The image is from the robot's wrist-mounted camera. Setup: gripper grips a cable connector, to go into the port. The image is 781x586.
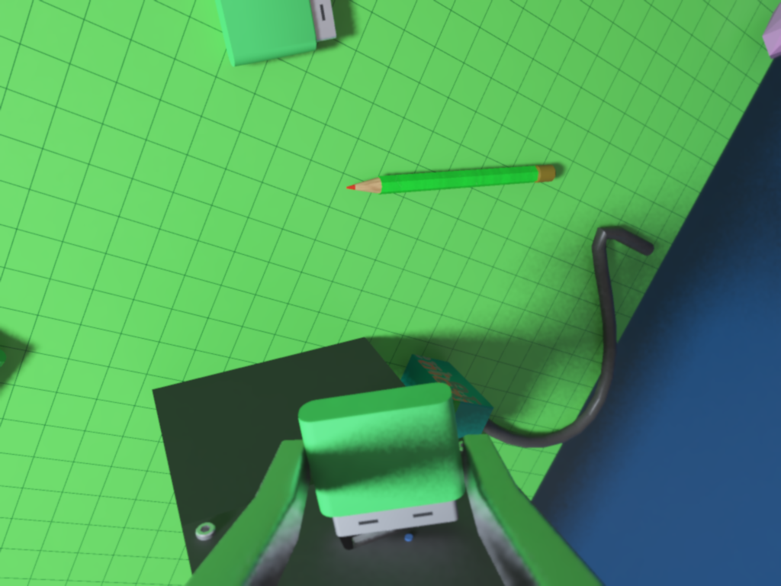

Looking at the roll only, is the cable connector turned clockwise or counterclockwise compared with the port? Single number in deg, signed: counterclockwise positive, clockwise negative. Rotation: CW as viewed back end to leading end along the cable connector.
-22
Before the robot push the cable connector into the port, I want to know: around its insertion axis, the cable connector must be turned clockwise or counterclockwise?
Counterclockwise
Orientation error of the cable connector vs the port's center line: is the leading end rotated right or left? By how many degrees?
right, 6°
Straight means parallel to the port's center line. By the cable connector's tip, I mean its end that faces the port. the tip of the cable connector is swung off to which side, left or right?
right
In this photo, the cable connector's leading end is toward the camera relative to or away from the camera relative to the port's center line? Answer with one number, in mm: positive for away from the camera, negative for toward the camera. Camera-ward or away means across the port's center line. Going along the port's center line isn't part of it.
-1.6
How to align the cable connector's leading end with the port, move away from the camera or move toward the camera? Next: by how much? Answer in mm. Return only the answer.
away, 1.6 mm
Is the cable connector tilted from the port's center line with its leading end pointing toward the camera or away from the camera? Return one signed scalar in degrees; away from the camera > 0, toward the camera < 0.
-3
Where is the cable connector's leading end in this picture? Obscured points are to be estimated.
(397, 520)
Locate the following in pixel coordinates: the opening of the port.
(398, 521)
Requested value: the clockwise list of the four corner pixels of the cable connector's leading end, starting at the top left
(337, 520), (456, 503), (459, 521), (336, 537)
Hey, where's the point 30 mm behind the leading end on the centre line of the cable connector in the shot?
(378, 424)
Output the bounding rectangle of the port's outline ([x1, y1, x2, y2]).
[336, 494, 459, 551]
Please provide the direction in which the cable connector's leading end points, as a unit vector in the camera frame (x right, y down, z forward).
[0.15, 0.91, 0.39]
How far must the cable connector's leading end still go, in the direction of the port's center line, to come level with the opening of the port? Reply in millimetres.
2.0 mm
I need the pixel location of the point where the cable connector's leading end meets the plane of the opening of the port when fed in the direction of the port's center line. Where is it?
(397, 526)
